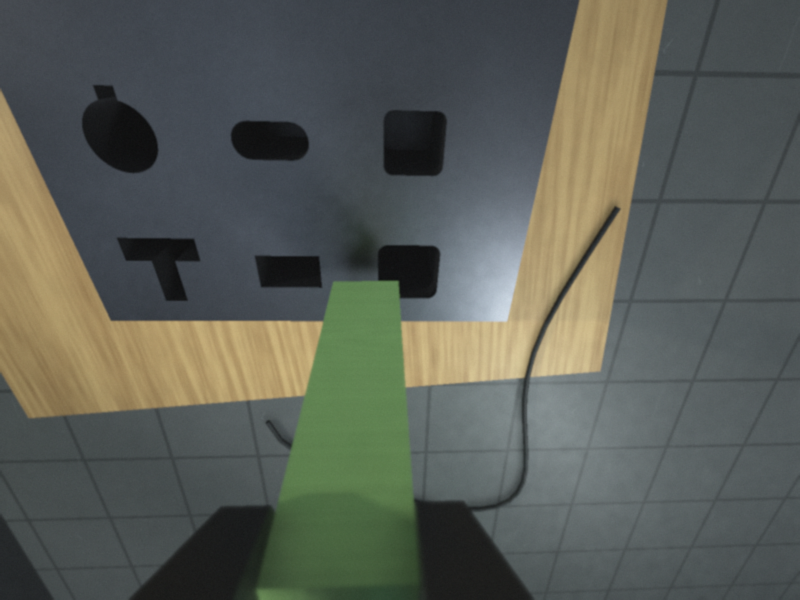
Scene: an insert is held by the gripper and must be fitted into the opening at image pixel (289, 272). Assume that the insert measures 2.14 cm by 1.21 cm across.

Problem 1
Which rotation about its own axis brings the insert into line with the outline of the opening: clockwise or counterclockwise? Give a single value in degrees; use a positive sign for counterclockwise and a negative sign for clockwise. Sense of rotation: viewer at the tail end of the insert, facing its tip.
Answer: -1
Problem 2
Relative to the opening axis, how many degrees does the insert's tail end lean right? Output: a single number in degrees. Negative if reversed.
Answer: -1
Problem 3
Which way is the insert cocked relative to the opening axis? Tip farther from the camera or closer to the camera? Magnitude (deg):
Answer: 3 degrees farther
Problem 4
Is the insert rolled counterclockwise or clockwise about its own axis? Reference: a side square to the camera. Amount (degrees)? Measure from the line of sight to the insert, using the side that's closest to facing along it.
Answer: 6 degrees counterclockwise
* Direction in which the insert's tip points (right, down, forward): [-0.04, -0.50, 0.87]
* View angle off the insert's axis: 30 degrees
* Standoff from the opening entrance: 12.2 mm
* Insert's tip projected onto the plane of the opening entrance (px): (367, 279)
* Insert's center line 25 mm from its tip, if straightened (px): (363, 344)
